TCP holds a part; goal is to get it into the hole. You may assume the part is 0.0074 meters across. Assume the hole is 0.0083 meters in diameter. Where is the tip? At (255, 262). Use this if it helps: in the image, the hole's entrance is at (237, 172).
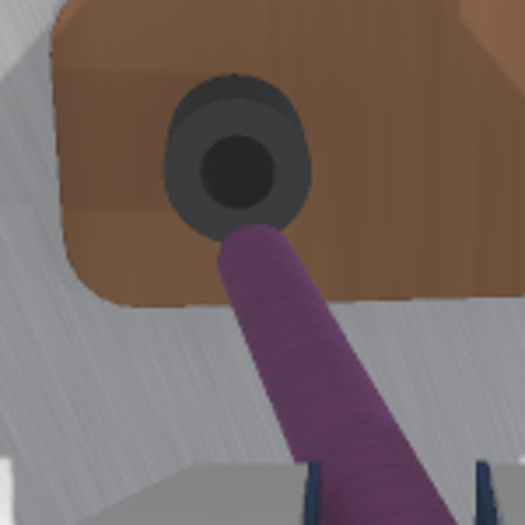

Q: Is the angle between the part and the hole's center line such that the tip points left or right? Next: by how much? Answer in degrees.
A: 6 degrees left
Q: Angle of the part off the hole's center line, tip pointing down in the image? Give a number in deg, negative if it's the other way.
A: 0
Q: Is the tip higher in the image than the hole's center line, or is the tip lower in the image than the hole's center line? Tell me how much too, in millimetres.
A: 2 mm lower
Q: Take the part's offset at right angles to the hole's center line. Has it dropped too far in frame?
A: Yes
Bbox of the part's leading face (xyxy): [217, 224, 294, 299]
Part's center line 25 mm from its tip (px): (297, 345)
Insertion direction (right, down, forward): [-0.09, -0.33, 0.94]
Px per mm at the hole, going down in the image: 8.9
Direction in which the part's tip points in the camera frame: [-0.20, -0.32, 0.92]
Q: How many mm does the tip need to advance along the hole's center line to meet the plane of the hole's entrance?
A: Can't tell exactly when looking along the axis: about 25 to 44 mm. A look from the side would help.
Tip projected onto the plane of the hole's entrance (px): (250, 190)
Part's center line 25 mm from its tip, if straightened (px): (262, 347)
